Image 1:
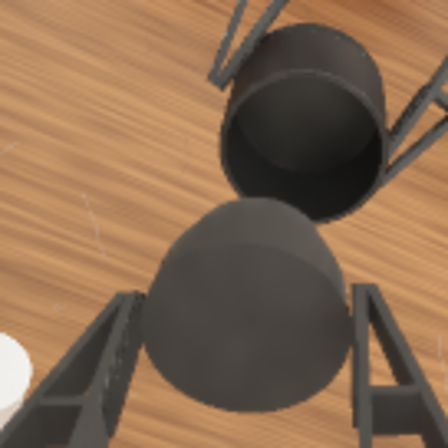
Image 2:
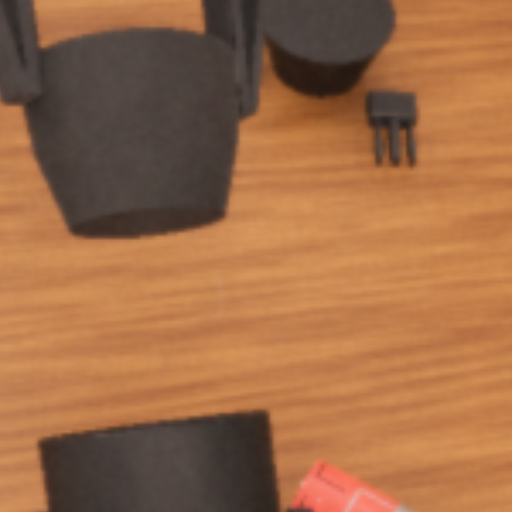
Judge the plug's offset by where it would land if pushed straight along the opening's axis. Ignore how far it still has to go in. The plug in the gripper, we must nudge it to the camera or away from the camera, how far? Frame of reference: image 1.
To the camera, 7.3 mm.
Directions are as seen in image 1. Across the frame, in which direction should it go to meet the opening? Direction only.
right
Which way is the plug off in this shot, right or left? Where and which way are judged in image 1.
It's off to the left.
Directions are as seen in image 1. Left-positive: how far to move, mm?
-6.5 mm
